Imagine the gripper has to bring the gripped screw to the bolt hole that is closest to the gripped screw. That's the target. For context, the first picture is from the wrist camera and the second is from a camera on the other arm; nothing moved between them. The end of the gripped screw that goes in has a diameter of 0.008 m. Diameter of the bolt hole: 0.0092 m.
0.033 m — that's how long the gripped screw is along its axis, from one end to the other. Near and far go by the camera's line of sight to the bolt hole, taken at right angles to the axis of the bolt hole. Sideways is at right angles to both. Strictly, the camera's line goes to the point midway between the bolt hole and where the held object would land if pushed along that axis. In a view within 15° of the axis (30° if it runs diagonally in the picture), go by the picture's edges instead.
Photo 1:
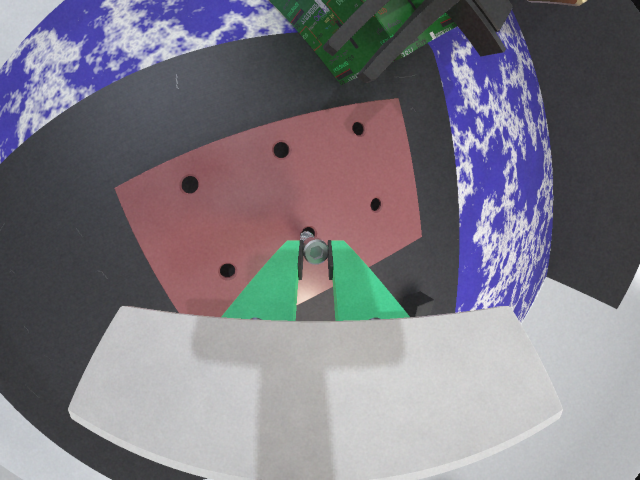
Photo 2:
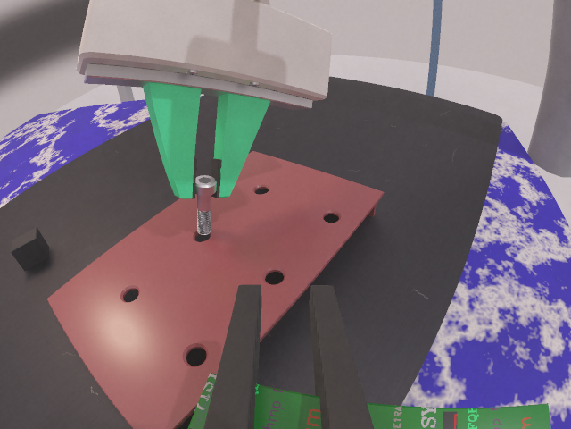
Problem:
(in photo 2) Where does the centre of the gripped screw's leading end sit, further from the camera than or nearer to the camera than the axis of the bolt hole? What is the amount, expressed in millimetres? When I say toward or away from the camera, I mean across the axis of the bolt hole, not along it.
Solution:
further, 1.5 mm
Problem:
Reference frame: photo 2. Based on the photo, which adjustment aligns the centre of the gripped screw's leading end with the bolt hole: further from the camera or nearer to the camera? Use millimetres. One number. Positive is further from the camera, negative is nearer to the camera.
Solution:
-1.5
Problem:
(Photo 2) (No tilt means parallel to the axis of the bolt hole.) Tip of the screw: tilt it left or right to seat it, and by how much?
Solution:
Right by 14°
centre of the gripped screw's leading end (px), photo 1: (306, 237)
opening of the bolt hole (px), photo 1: (308, 234)
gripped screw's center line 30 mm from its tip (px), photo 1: (315, 251)
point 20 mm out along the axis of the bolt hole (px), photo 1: (323, 244)
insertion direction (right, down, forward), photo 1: [-0.41, -0.28, 0.87]
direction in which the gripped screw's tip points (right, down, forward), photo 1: [-0.18, -0.24, 0.95]
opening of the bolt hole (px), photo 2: (202, 235)
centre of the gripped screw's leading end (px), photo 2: (204, 231)
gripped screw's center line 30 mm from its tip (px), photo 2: (204, 185)
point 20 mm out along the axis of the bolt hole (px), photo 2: (193, 207)
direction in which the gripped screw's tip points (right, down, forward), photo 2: [-0.16, 0.81, 0.57]
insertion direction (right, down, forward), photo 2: [0.07, 0.76, 0.64]
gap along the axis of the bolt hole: 1.0 mm
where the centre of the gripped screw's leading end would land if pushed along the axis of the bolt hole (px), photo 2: (204, 232)
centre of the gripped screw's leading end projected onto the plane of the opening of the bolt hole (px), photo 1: (305, 237)
